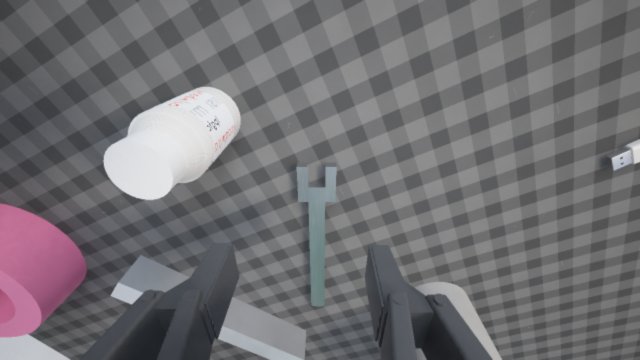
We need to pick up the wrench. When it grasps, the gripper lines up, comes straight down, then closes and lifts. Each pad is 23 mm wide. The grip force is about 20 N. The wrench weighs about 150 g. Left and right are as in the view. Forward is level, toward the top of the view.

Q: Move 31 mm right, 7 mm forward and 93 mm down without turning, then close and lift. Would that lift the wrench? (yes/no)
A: no

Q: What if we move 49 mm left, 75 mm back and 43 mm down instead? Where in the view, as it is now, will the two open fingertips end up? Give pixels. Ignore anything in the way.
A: (204, 288) and (286, 289)

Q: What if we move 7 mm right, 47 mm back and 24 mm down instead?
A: (268, 284) and (365, 285)
